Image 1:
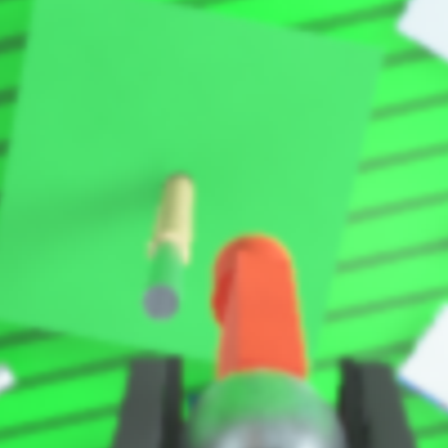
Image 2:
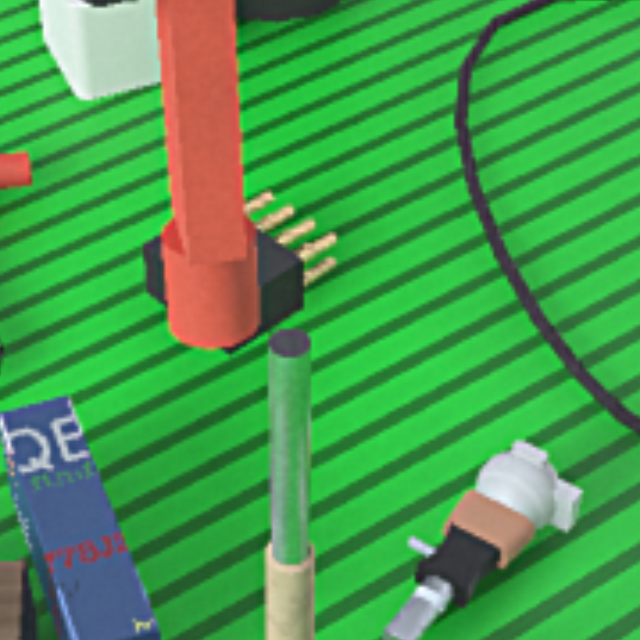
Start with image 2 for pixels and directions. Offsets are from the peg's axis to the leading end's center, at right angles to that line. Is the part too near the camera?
Yes

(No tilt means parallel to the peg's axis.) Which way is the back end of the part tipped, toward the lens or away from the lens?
Away from the lens

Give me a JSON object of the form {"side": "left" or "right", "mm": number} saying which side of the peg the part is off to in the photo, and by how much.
{"side": "left", "mm": 8.4}

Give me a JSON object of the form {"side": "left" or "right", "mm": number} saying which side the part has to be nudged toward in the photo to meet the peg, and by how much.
{"side": "right", "mm": 8.4}
